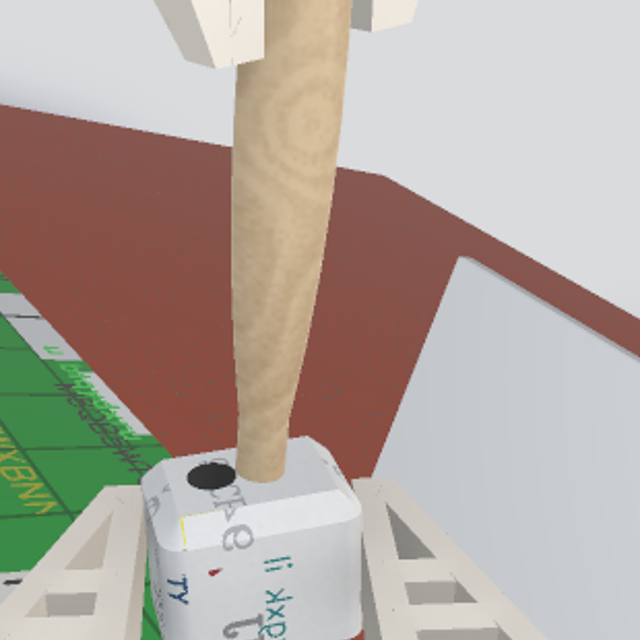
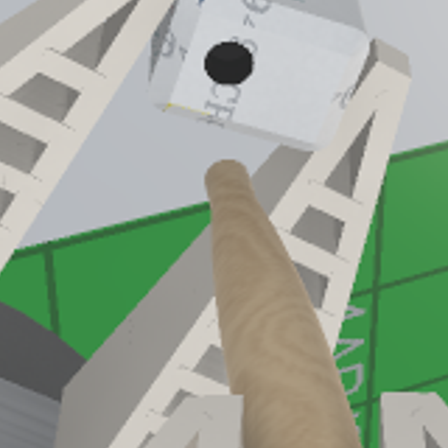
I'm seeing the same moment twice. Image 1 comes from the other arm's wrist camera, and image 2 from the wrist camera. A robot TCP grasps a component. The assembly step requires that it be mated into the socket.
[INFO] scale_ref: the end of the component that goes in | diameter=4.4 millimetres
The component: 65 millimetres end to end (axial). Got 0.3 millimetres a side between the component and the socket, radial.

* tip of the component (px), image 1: (259, 471)
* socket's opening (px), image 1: (211, 476)
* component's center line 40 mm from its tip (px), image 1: (296, 12)
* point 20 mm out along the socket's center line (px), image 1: (199, 287)
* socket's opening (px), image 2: (229, 63)
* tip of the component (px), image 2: (226, 177)
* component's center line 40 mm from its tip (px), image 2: (302, 445)
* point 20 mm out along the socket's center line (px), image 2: (231, 166)
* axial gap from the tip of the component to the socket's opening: 6 mm
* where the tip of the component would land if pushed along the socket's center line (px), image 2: (225, 149)
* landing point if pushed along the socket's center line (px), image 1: (262, 524)
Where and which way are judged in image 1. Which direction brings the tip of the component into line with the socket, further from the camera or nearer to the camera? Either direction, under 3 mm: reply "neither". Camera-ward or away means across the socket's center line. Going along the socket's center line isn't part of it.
further
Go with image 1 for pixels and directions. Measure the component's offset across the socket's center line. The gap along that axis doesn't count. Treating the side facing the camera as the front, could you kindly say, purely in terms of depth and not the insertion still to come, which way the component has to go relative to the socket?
Toward the back
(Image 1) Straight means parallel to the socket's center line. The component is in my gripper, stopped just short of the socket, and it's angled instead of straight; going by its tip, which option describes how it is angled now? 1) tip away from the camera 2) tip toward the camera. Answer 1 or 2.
2
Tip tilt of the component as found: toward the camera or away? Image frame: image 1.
As found, the tip is tilted 4° toward the camera.
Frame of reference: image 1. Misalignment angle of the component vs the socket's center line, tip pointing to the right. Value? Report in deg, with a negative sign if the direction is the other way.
-7
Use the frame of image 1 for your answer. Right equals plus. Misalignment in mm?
4 mm
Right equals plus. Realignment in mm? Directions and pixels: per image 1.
-4 mm
